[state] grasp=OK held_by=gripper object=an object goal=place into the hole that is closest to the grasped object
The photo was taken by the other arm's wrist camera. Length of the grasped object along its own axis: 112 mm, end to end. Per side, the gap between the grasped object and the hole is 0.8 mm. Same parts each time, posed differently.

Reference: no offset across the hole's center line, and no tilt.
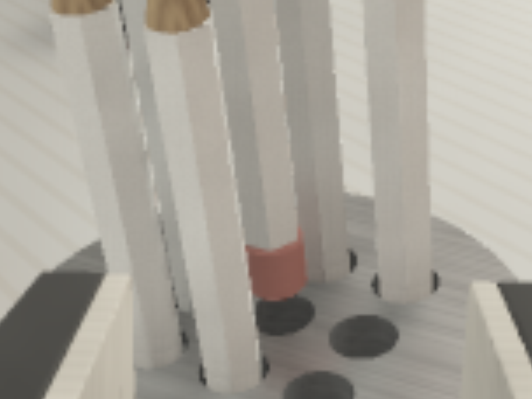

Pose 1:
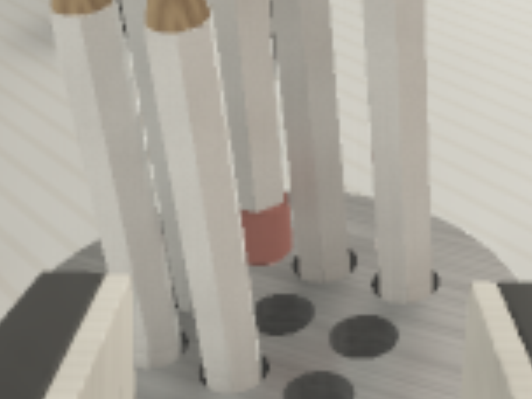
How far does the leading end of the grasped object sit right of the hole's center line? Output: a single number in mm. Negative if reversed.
-2
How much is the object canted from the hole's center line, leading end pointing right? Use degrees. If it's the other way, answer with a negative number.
-2
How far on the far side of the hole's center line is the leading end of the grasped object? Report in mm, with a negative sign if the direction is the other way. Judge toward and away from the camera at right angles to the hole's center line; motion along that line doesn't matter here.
0
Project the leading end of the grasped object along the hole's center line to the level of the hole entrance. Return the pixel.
(270, 315)

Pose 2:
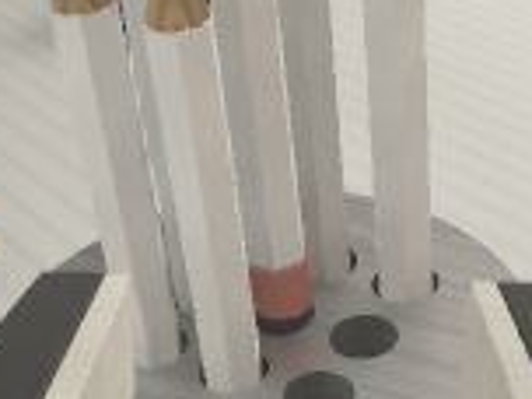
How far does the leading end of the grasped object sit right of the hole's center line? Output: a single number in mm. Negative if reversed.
0
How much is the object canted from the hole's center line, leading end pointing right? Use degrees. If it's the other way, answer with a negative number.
0
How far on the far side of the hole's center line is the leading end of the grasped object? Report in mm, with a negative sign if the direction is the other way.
-1
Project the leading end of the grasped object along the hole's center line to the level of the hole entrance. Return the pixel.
(284, 318)

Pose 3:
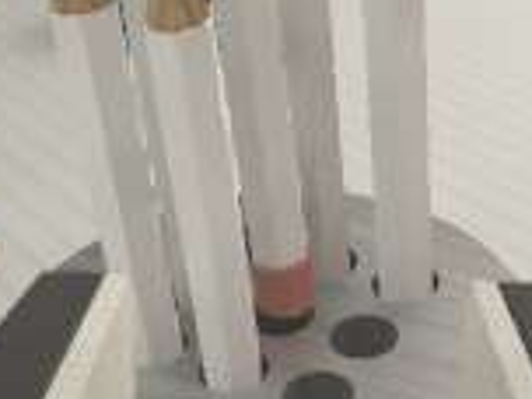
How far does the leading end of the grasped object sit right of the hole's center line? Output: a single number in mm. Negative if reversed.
1
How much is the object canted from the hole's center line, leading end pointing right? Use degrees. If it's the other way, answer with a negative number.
1
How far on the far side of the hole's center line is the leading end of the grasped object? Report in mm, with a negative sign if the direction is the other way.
0
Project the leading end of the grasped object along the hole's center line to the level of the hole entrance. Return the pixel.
(288, 311)

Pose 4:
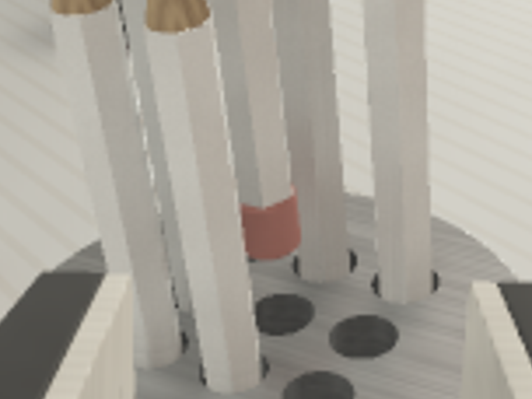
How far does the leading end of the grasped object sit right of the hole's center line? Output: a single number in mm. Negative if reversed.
0
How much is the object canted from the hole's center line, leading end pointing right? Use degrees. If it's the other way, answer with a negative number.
0
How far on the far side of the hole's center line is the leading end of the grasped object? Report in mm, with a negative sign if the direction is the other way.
0
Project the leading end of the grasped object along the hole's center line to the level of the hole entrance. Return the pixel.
(279, 314)

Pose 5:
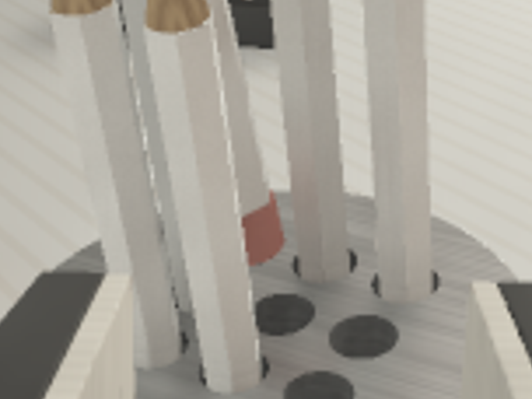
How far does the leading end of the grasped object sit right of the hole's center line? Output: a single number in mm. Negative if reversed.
-3
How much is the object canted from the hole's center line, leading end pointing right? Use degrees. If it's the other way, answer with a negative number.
5
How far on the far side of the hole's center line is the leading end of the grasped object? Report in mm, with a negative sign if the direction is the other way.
3
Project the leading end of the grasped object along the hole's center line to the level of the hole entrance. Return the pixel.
(262, 305)

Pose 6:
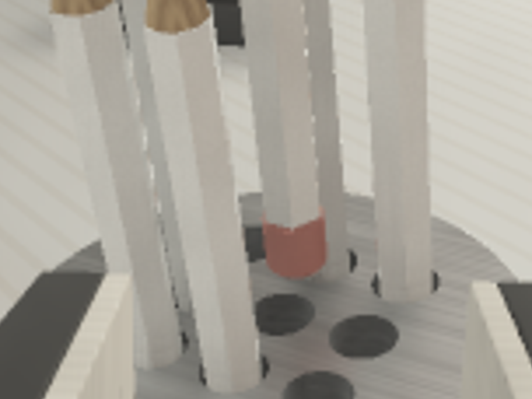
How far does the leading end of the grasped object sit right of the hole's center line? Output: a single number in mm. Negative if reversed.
4
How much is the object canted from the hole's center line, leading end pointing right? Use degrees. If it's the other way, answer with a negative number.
-1
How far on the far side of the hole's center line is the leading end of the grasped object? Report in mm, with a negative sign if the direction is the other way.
3
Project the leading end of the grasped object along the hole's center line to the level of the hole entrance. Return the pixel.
(301, 302)

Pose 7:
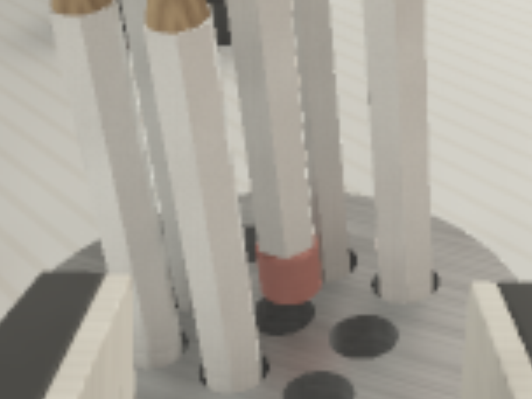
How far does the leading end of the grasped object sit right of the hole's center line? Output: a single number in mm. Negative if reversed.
2
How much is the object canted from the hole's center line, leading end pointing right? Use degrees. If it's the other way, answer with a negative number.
0
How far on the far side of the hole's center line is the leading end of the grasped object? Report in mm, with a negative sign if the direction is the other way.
0
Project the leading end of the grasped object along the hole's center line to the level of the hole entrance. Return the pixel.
(293, 310)
